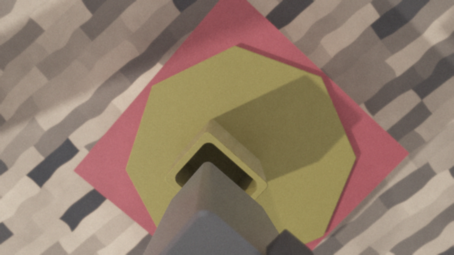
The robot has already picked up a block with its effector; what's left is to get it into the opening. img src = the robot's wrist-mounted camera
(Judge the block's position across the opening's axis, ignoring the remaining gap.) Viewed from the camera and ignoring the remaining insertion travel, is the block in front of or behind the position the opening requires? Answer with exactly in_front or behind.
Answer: behind

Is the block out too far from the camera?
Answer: Yes

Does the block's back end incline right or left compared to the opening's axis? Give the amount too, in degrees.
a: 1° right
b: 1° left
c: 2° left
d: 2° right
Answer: d

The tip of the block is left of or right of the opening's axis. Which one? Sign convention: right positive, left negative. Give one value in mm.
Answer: 1.5

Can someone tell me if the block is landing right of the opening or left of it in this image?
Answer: It's landing right of it.

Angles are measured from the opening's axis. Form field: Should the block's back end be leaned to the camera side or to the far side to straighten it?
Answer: The back end should be leaned 9° to the far side.

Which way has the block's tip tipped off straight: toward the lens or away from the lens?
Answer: Away from the lens, by 9°.

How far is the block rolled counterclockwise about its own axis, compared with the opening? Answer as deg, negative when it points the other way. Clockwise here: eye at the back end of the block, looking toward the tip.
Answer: 1

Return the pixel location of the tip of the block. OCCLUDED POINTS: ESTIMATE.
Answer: [217, 207]

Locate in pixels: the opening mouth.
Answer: [216, 182]

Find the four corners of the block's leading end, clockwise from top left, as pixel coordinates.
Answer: [207, 161], [263, 210], [227, 253], [170, 204]

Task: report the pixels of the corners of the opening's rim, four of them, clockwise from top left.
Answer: [208, 139], [260, 185], [224, 223], [171, 179]

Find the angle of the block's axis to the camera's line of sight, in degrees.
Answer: 13

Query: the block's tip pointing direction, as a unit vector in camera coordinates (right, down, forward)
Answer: [-0.05, -0.01, 1.00]

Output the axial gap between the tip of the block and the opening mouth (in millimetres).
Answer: 31.6

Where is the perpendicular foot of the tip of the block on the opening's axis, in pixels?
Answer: [214, 204]

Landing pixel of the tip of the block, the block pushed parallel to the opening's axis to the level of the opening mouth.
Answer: [219, 184]

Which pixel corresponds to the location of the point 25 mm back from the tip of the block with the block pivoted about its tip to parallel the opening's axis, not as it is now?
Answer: [215, 233]

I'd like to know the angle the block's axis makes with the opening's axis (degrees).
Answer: 9
